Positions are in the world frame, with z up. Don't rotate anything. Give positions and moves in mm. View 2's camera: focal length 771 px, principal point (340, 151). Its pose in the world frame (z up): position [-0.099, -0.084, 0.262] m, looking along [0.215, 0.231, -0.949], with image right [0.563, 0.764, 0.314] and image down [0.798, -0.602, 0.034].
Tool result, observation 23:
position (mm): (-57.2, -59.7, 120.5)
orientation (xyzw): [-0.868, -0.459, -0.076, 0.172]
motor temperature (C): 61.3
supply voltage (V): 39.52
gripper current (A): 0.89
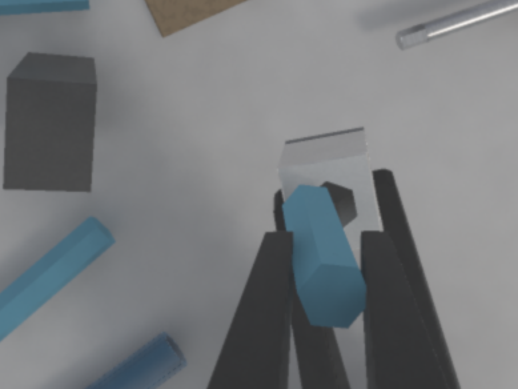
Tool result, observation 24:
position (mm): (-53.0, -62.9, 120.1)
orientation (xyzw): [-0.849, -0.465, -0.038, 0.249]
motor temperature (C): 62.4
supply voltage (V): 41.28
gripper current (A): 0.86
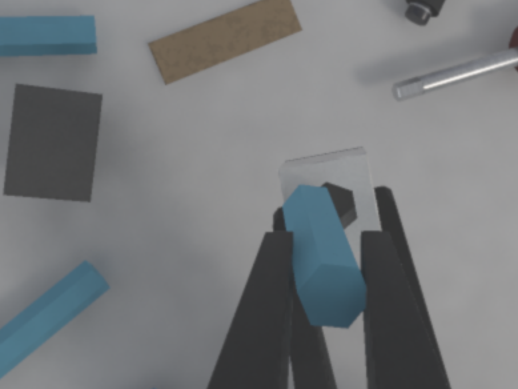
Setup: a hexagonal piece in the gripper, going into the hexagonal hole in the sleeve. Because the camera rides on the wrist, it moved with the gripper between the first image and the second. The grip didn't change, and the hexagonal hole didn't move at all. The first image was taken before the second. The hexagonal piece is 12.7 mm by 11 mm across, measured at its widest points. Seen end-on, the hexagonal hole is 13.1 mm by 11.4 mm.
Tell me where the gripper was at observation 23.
(-57.2, -59.7, 120.5)
